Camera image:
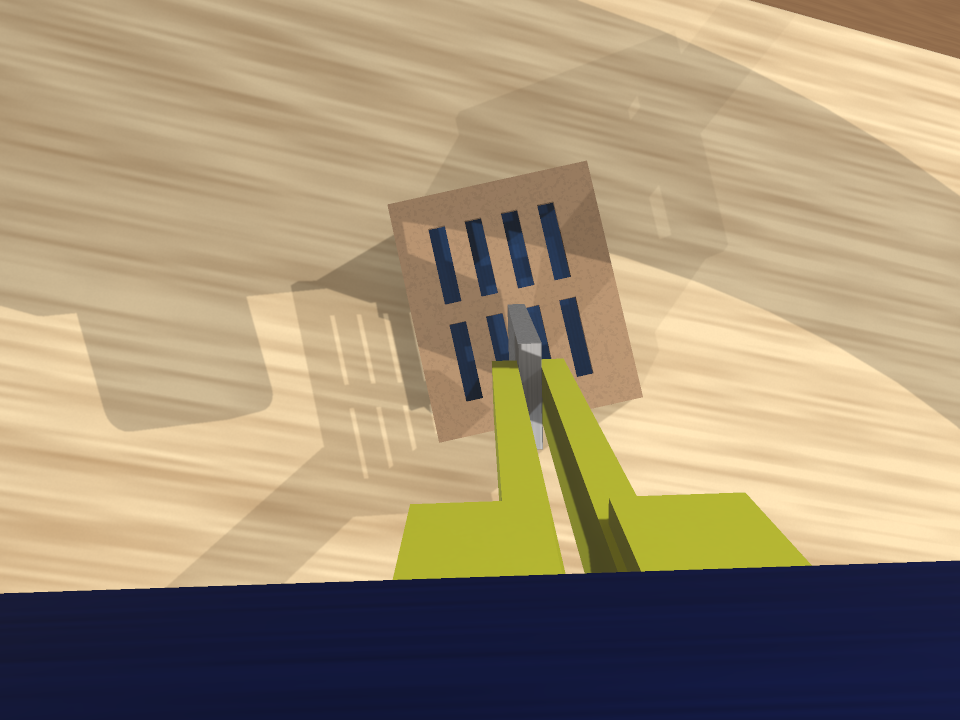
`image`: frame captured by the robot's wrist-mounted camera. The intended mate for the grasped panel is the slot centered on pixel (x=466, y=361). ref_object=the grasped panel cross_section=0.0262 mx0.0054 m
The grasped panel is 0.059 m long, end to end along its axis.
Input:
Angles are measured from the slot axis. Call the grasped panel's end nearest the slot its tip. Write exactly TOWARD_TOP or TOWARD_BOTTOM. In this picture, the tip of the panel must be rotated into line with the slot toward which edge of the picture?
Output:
TOWARD_BOTTOM
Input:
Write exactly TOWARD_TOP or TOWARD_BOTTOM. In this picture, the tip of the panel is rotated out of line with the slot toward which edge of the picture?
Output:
TOWARD_TOP
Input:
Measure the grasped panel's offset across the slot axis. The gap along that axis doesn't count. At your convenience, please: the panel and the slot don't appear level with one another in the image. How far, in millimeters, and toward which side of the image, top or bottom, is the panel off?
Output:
Toward the top, 4.9 mm
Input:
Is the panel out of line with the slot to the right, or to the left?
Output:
right
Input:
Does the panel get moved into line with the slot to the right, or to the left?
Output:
left
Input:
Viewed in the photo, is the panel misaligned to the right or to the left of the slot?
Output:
Right
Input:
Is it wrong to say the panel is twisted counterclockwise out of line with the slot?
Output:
Yes
